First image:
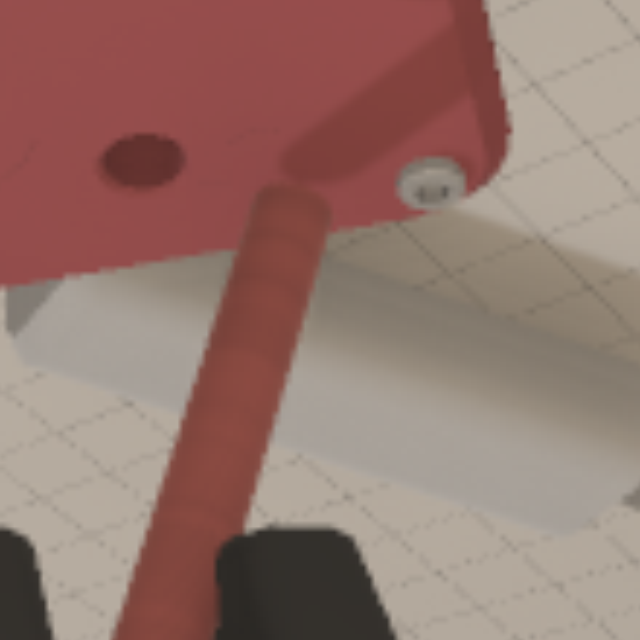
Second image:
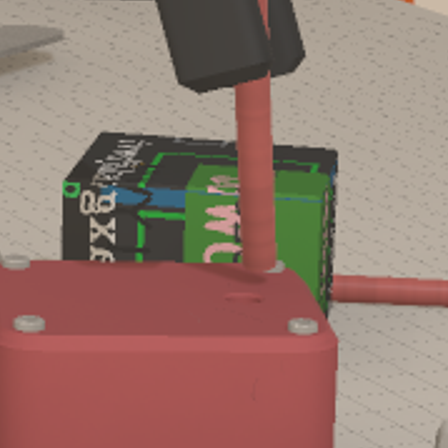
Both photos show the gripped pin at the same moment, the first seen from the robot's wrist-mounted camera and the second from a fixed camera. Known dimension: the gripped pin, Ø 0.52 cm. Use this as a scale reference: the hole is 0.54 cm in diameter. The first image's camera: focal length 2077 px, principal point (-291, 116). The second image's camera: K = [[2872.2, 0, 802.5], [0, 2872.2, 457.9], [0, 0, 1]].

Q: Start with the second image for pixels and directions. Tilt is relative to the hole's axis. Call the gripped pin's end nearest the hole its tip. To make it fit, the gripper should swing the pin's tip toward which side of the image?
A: Left

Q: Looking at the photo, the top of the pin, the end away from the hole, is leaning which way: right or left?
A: left

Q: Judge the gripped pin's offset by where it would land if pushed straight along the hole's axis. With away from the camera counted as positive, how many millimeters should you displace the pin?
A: -9.2 mm

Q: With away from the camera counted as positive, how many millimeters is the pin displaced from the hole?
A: 9.2 mm

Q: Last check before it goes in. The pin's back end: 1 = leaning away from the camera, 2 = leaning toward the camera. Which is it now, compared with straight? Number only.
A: 2

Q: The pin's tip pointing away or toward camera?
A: away
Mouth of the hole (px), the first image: (144, 166)
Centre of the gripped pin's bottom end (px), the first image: (292, 210)
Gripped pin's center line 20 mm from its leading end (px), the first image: (219, 450)
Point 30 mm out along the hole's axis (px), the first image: (159, 559)
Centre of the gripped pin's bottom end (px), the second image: (259, 263)
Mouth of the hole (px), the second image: (243, 297)
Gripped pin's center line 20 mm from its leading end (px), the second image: (254, 146)
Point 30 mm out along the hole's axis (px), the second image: (250, 99)
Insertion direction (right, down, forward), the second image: [-0.09, 0.95, 0.30]
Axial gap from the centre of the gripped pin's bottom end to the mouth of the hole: 3.1 mm
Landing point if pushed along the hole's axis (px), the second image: (258, 283)
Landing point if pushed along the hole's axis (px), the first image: (288, 174)
